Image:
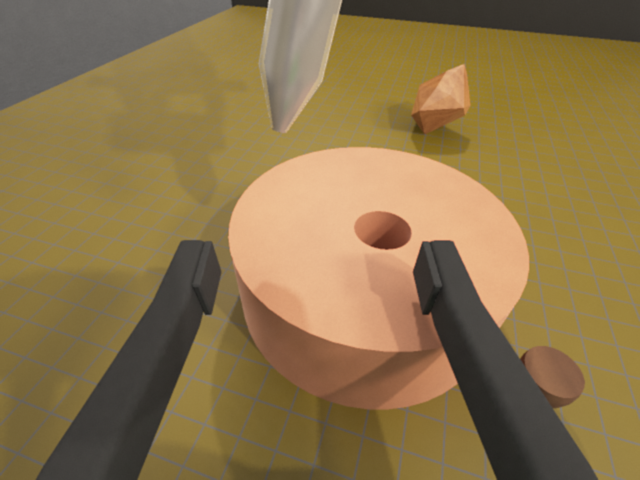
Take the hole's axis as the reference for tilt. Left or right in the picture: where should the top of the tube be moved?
Left

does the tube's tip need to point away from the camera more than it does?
yes

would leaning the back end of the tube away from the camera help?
no

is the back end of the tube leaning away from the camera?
yes

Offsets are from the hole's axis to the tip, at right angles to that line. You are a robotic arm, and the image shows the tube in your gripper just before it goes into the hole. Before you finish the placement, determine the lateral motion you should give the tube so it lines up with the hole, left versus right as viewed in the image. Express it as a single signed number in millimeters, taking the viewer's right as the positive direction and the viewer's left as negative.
+42.8 mm

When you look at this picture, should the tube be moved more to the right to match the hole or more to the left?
right

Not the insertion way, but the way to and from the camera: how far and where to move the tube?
4.8 mm closer to the camera
